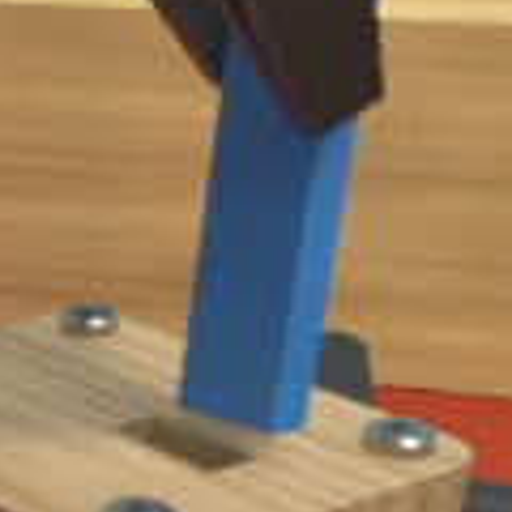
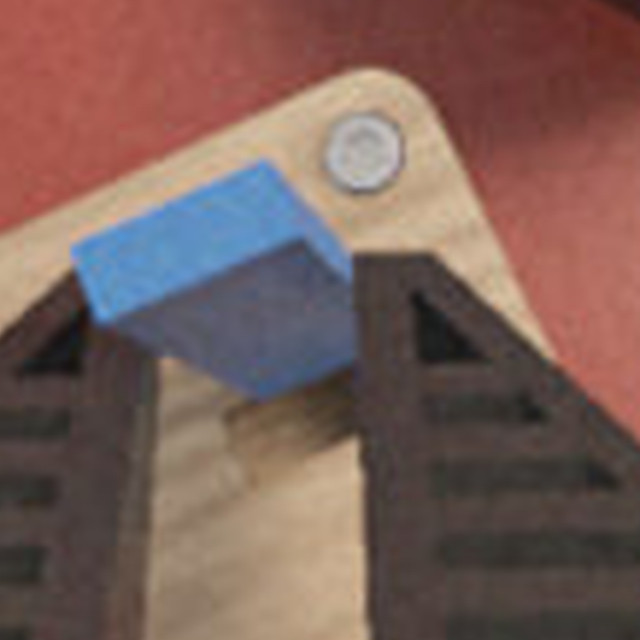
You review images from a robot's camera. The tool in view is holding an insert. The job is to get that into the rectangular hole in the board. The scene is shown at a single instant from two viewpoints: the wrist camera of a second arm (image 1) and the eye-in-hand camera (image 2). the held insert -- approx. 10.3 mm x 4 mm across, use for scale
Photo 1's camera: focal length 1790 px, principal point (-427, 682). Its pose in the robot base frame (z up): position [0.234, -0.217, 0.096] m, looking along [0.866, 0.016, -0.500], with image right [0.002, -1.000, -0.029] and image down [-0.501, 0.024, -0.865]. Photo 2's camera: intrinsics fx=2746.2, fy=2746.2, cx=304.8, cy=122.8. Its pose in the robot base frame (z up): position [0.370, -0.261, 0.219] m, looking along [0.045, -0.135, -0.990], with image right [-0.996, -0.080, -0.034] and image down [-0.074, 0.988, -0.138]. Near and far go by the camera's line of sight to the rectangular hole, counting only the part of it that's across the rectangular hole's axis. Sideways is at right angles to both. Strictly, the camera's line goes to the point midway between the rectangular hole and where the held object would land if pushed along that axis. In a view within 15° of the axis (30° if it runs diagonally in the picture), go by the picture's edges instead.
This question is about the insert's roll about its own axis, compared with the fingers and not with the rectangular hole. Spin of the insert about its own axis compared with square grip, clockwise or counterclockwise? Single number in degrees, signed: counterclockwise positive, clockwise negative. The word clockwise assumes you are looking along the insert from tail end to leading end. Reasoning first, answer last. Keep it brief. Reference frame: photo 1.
Across its leading end, its midline runs from (193, 402) to (287, 432)
Square in the fingers, that would run from (212, 400) to (267, 434)
So it's rolled about 21° counterclockwise
Answer: +21

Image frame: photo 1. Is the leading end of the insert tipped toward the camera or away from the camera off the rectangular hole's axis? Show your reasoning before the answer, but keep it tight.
If it were straight, the insert would be seen about 69° from end-on
It's seen about 75° from end-on
Its tail end leans 75 - 69 = 6° away from the camera, so its leading end points toward the camera
Answer: toward

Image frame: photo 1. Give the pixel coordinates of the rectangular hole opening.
(180, 443)

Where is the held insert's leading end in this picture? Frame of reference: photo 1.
(239, 417)

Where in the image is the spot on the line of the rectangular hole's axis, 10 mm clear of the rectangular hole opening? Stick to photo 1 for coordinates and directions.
(197, 329)

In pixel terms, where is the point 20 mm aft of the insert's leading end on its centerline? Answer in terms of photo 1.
(277, 172)

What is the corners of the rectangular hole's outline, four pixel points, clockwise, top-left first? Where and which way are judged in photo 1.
(106, 428), (152, 415), (257, 459), (210, 473)

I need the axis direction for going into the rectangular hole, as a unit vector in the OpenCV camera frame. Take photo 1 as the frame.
[0.03, 0.87, 0.50]

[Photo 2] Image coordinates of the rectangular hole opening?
(313, 413)

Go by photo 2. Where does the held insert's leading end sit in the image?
(319, 342)

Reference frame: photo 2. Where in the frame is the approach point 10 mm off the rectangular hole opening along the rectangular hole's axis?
(308, 408)

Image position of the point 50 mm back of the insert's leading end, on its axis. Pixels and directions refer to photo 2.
(193, 247)

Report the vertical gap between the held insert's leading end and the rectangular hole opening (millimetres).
2.3 mm

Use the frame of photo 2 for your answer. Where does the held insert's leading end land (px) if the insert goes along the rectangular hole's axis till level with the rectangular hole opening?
(320, 344)

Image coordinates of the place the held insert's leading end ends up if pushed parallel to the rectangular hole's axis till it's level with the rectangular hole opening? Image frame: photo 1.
(234, 442)
